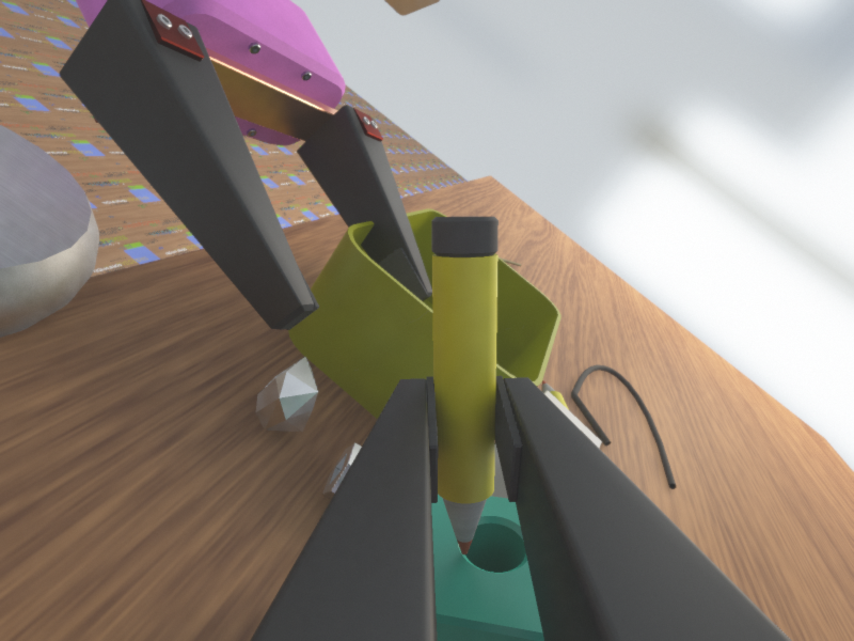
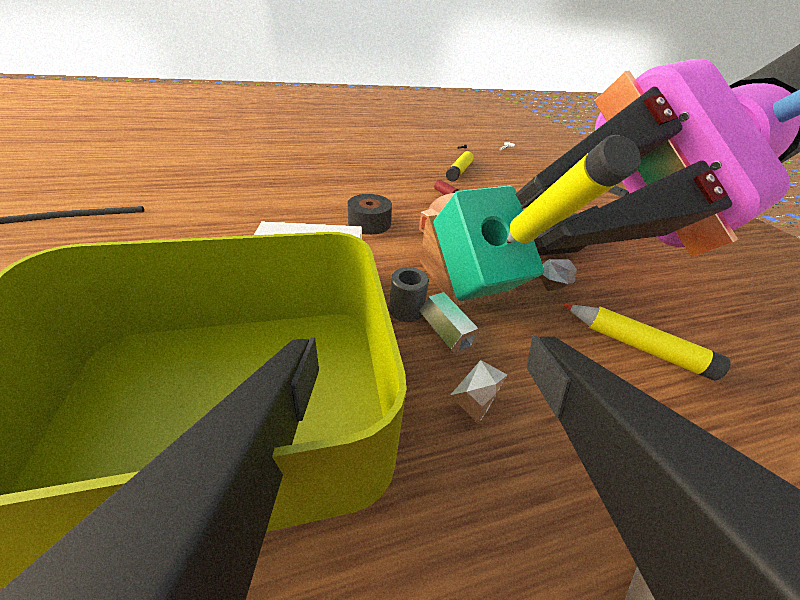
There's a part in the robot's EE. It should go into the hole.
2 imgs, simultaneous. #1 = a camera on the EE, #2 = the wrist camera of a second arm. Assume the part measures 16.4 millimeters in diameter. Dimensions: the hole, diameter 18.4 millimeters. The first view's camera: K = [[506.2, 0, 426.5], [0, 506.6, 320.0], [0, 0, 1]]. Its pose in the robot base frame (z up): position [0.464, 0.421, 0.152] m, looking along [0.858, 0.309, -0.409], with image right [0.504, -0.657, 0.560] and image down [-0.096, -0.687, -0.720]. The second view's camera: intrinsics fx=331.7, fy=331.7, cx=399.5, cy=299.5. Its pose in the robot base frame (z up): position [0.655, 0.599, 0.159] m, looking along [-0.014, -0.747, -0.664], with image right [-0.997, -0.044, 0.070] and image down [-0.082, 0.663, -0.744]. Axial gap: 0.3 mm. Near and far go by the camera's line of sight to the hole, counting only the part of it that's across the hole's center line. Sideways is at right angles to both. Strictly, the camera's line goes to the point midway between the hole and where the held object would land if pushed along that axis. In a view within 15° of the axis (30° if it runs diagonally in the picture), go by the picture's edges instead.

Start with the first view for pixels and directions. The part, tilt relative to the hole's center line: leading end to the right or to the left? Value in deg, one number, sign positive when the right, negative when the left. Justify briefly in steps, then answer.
Leading end at (464, 552)
50 mm back along its center line: (464, 385)
If it were straight, that would be at (469, 400)
The difference has a component of 7.0 px to the left
At about 3.92 px/mm, that's 7.0 / 3.92 = 1.8 mm
Its rear end leans asin(1.8 / 50) = 2° that way, so its leading end points to the right
=> +2

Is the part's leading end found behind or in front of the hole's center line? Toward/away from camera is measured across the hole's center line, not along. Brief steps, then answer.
The first view: leading end at (464, 552), hole at (494, 542)
The second view: leading end at (507, 241), hole at (496, 231)
Let g be the gap along the axis, d the offset away from the first view's camera, and s the offset to the right in the first view
s ≈ -8.4 mm
In the first view it looks -3.7 mm out along the axis: 0.71 g + 0.71 d + 0.03 s = -3.7
In the second view it looks 1.5 mm out along the axis: 0.65 g - 0.7 d + 0.28 s = 1.5
Solving: g = 0.3 mm, d = -5.2 mm
=> in front

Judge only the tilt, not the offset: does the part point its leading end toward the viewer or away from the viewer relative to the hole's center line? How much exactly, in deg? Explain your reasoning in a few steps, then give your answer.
If it were straight, the part would be seen about 44° from end-on
It's seen about 53° from end-on
Its rear end leans 53 - 44 = 9° away from the viewer, so its leading end points toward the viewer
=> 9° toward

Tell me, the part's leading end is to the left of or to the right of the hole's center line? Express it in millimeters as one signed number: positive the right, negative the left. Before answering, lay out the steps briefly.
Leading end at (464, 552), hole at (494, 542)
Gap along the axis ≈ 0.3 mm
Pushed straight in, it lands at (464, 553)
Its miss has a component of 29.3 px to the left
Scale that way ≈ 3.5 px/mm
Offset = 29.3 / 3.5 = 8.4 mm
=> -8.4
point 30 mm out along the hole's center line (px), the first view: (499, 457)
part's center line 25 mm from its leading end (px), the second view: (527, 226)
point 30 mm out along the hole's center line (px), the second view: (525, 207)
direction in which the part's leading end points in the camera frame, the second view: [-0.12, 0.17, 0.98]
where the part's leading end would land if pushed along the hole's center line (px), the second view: (507, 241)
